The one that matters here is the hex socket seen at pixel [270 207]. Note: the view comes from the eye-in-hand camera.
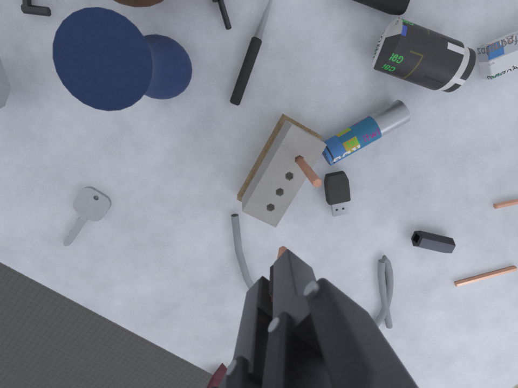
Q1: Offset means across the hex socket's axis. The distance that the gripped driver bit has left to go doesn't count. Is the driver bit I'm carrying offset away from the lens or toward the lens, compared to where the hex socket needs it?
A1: It's offset away from the lens.

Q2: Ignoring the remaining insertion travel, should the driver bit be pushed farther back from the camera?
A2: No.

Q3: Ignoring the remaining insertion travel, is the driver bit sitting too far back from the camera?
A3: Yes.
